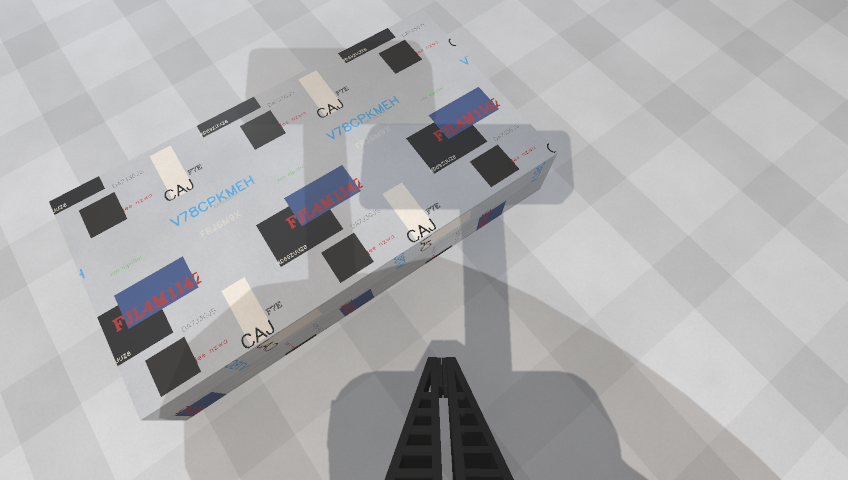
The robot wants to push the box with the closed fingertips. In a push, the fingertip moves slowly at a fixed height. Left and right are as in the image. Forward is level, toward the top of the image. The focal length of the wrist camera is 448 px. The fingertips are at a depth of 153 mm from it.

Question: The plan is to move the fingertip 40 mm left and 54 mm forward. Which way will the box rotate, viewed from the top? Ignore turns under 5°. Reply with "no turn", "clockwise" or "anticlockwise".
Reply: no turn

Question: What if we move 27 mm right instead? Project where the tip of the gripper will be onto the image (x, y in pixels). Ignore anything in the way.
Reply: (520, 362)

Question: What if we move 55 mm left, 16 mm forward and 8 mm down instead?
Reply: (291, 320)

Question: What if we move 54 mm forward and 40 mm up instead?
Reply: (442, 163)
